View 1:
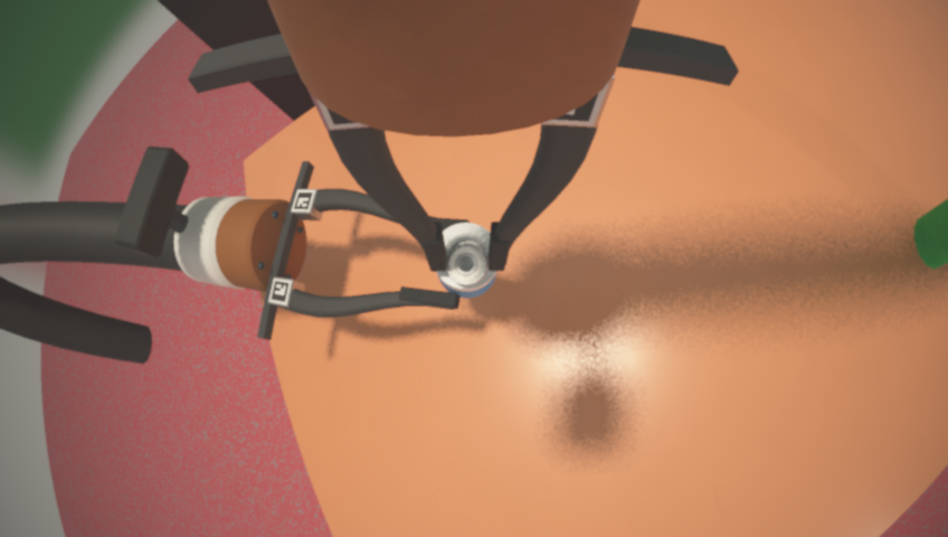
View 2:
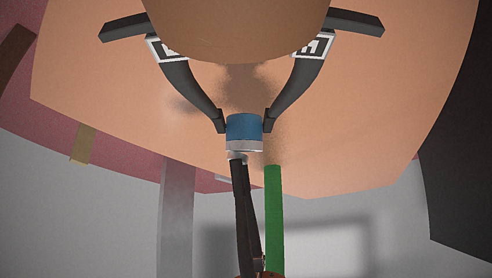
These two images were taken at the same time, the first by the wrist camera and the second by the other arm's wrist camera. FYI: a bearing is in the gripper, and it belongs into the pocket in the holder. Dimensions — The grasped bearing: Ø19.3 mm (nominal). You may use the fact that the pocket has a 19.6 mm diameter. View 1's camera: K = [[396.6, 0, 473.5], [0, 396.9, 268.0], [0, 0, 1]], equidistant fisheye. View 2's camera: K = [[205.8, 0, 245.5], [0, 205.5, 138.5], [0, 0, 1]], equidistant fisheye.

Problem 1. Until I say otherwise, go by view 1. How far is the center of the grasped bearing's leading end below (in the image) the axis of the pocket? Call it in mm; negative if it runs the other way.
5
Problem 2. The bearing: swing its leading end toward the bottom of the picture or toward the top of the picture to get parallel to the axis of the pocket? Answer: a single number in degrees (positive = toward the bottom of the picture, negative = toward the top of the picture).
11.5
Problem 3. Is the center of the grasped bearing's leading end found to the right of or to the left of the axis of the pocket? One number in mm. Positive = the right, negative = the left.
2
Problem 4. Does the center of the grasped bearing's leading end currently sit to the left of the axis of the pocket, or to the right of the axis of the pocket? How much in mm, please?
Right, 2 mm
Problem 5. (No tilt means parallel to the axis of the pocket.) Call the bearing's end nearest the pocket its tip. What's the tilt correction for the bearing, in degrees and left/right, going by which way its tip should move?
12.6° left
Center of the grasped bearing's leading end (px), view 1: [469, 264]
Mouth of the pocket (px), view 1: [465, 255]
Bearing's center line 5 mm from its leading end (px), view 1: [467, 264]
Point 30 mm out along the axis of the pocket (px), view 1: [464, 236]
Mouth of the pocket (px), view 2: [244, 151]
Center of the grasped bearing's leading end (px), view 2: [238, 154]
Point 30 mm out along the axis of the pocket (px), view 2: [244, 184]
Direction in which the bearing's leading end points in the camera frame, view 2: [0.23, -0.92, 0.30]
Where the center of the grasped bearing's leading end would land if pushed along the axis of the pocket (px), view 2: [238, 151]
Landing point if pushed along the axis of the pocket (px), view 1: [469, 266]
